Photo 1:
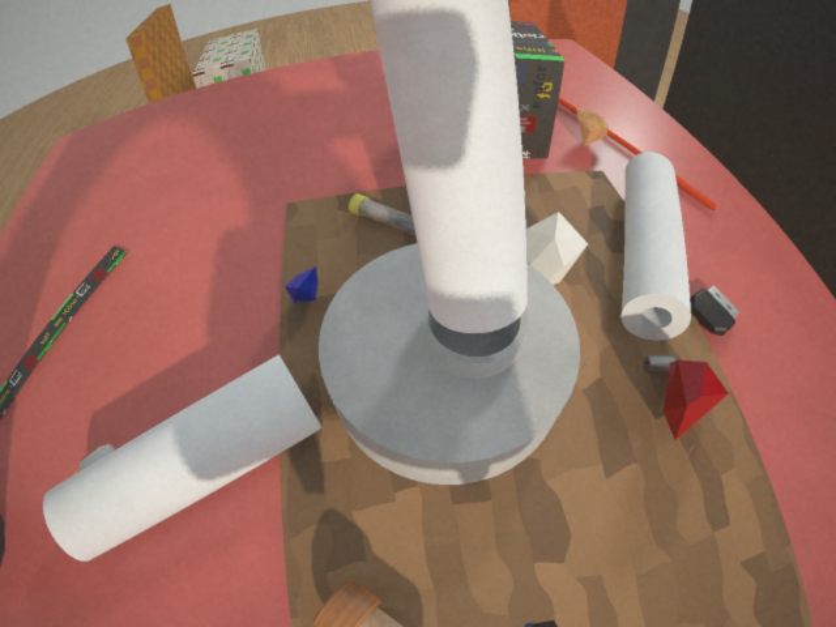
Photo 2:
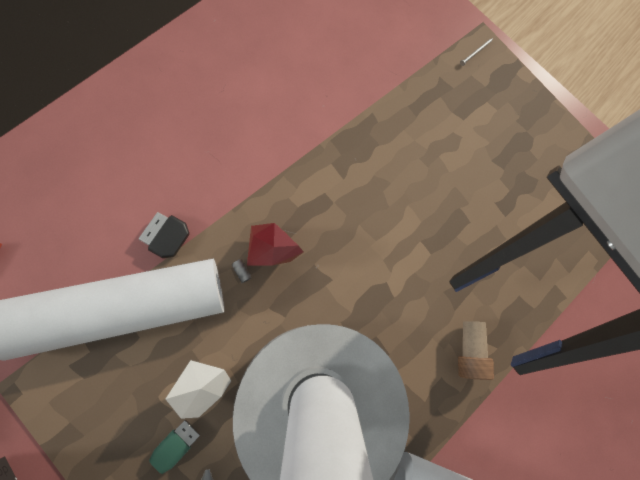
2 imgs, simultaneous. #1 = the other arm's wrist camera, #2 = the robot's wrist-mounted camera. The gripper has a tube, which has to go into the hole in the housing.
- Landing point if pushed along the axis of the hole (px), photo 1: (475, 318)
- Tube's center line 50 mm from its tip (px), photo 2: (325, 456)
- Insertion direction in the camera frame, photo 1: [0.03, 0.59, 0.80]
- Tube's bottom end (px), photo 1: (478, 299)
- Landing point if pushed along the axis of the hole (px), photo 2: (319, 404)
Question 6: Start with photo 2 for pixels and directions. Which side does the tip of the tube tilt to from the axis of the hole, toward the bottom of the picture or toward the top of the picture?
Up
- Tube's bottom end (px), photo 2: (322, 408)
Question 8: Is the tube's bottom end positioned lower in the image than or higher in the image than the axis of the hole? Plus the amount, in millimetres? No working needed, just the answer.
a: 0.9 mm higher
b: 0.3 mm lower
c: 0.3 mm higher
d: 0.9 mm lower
a
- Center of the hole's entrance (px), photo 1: (474, 316)
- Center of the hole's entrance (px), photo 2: (318, 405)
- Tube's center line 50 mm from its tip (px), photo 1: (464, 177)
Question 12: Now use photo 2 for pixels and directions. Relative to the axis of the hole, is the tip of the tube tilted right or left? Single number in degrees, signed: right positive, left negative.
7
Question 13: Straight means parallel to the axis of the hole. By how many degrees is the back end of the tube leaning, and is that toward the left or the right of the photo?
7°, toward the left.
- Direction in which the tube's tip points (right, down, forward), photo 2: [-0.01, -0.02, 1.00]
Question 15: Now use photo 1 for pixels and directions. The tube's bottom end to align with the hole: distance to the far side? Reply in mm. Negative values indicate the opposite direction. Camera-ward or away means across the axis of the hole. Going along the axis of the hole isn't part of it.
0.9
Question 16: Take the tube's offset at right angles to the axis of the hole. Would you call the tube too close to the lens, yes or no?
Yes
